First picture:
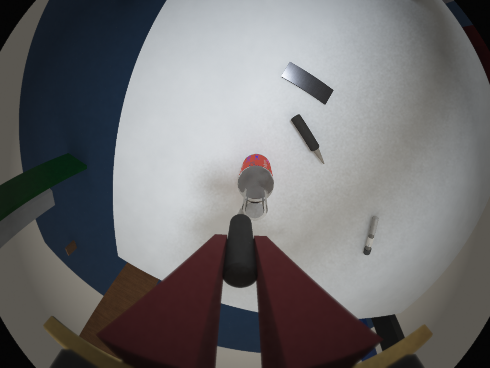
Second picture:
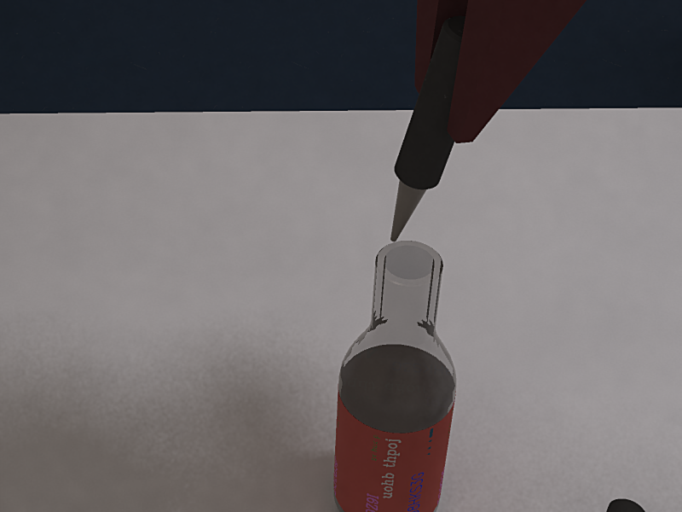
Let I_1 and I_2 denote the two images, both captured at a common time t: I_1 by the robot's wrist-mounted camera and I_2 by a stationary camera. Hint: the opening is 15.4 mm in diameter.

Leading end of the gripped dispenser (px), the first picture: [240, 209]
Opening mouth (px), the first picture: [254, 210]
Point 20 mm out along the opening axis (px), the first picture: [253, 224]
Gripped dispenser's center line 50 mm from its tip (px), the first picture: [240, 242]
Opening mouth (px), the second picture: [409, 262]
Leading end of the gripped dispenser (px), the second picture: [393, 239]
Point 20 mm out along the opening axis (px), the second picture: [414, 212]
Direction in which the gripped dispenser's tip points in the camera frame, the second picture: [-0.23, 0.72, 0.65]
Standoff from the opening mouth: 0.3 mm
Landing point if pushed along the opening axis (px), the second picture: [393, 240]
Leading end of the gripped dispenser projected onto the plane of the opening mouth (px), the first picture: [241, 209]
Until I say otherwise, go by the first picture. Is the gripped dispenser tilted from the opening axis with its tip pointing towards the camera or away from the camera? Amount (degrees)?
Away, 11°
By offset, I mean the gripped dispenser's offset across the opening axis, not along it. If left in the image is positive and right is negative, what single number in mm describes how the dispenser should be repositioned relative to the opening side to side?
-10.8 mm
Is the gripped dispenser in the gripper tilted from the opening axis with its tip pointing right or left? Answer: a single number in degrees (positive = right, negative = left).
-4
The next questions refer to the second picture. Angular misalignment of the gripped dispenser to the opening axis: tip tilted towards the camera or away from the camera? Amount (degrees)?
Towards, 1°
